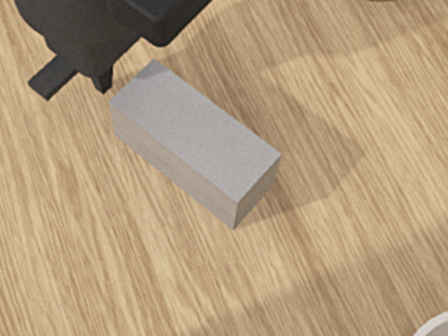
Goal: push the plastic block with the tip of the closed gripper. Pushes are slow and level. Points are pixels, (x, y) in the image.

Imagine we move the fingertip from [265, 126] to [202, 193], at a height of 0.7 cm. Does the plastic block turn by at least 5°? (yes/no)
yes
